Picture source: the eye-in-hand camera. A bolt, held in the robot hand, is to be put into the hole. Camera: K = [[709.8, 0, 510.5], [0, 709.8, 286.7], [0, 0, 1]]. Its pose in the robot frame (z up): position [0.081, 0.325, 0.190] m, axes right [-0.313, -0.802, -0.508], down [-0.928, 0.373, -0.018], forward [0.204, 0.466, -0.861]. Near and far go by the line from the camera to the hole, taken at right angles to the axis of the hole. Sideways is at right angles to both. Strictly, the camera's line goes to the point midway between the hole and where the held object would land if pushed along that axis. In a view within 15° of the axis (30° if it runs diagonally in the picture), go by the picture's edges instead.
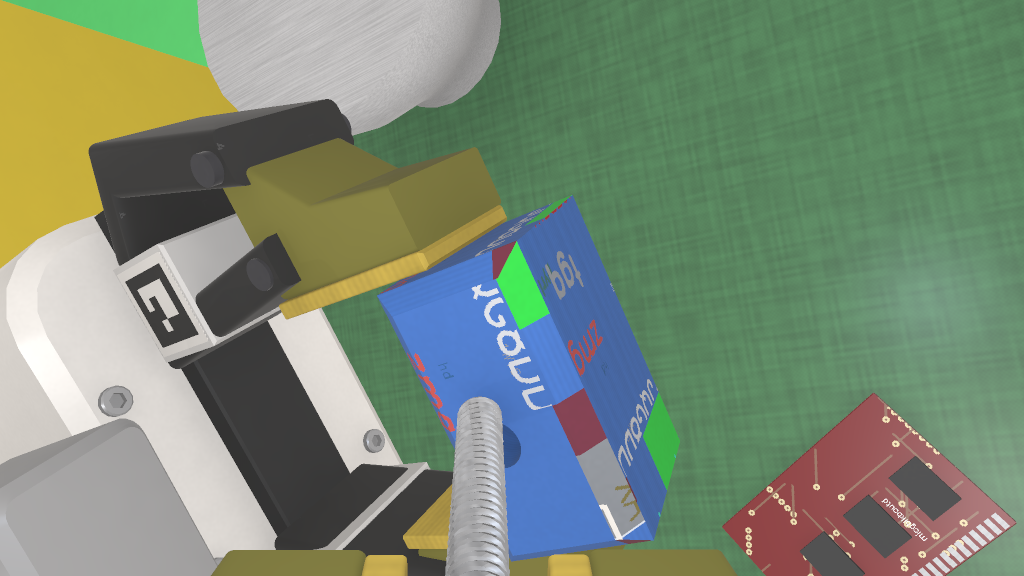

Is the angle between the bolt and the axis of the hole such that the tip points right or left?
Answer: Left

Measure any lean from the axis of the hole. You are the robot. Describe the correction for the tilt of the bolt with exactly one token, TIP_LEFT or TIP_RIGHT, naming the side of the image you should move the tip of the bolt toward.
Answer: TIP_RIGHT

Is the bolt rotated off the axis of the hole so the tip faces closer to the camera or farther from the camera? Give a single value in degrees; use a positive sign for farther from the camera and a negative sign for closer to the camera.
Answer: 14.1

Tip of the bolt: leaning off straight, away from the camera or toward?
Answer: Away

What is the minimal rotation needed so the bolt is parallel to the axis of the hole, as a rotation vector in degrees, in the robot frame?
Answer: [-19, 9, -8]

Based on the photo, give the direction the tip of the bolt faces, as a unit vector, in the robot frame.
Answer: [0.50, 0.35, -0.79]

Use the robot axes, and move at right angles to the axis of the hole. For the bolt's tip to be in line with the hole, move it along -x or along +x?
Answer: -x

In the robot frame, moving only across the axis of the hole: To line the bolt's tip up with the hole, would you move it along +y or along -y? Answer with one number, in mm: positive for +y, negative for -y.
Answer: 0.9

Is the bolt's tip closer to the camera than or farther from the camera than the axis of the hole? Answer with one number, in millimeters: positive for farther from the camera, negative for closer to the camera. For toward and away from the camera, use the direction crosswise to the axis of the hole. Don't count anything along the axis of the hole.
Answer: -2.8

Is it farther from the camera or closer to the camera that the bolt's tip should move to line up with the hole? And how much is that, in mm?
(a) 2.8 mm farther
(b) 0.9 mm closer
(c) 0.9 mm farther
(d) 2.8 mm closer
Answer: a

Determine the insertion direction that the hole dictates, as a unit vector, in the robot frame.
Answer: [0.38, 0.00, -0.92]
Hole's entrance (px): (495, 445)
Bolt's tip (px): (479, 415)
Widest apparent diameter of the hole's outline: 54 px
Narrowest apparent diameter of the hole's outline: 42 px
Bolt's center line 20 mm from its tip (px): (478, 534)
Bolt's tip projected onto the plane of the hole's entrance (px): (483, 411)
